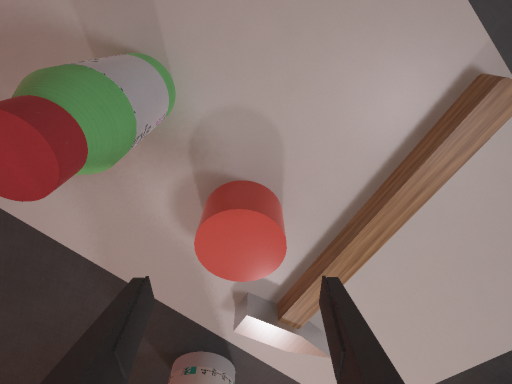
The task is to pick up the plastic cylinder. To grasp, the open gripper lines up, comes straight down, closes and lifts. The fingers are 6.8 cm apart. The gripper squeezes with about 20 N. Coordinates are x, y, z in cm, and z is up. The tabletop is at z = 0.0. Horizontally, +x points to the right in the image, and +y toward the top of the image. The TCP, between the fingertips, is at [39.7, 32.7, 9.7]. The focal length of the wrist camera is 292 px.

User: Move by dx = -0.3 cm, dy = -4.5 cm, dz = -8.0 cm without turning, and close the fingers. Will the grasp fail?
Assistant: No.
